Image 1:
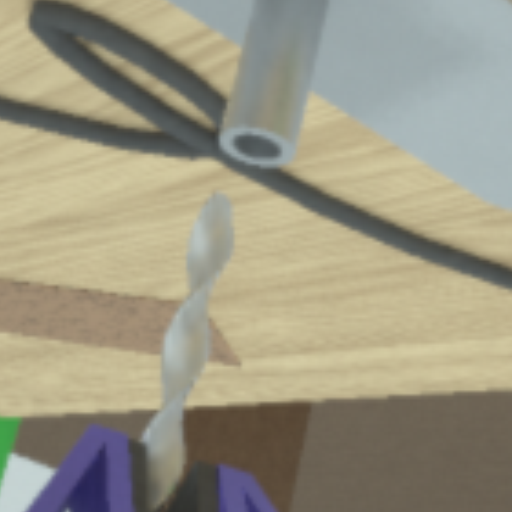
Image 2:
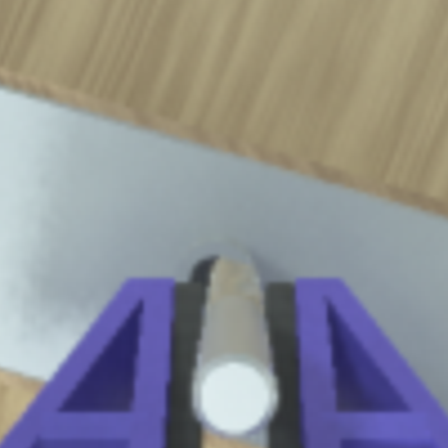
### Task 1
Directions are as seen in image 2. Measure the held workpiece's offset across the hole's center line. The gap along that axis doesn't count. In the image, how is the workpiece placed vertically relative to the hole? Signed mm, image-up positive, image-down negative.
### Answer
+1 mm

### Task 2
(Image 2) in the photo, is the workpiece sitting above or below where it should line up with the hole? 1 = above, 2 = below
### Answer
1

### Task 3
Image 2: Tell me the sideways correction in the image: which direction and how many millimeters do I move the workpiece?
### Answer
Left, 2 mm

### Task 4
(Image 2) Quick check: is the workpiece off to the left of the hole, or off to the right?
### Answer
It's off to the right.

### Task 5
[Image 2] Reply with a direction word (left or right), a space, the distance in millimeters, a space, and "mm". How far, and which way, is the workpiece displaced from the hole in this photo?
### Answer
right 2 mm

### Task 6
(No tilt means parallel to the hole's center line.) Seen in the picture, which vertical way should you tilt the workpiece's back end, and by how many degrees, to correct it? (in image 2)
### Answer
Up, 2°

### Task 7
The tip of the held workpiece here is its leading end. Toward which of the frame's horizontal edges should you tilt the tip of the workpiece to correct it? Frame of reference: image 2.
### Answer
Toward the bottom edge

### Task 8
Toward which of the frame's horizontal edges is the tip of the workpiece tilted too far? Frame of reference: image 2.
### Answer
Toward the top edge
